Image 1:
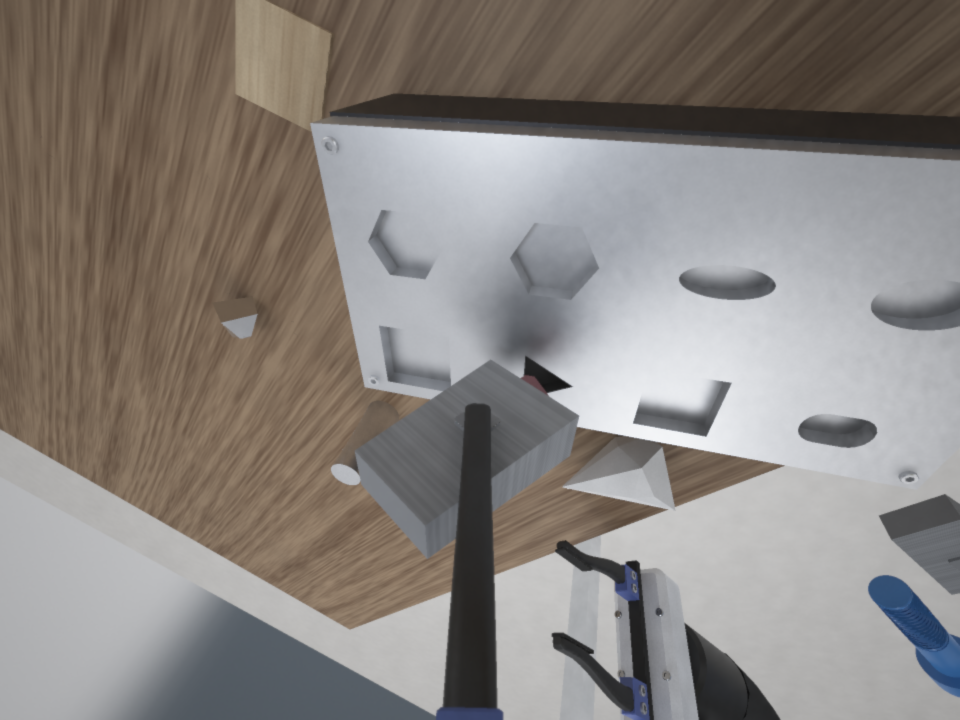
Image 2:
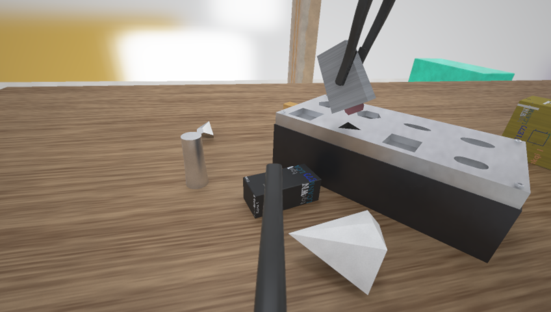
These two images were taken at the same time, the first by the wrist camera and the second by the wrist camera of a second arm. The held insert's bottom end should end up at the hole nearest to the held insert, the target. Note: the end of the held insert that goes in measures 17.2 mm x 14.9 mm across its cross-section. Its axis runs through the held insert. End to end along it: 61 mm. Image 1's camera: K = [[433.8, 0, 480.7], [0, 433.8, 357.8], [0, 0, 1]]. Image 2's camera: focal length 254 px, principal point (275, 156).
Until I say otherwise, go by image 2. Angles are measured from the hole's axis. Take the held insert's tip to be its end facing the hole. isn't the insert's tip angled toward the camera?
yes
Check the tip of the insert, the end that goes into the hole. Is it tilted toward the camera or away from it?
Toward the camera
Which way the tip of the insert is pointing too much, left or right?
It points too much to the right.
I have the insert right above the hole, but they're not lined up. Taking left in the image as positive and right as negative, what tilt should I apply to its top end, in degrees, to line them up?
-28.1°
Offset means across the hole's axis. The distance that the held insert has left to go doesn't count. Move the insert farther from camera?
No
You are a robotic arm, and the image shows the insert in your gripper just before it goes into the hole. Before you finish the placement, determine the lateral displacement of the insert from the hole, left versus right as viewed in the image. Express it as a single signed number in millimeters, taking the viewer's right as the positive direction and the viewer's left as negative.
+3.3 mm
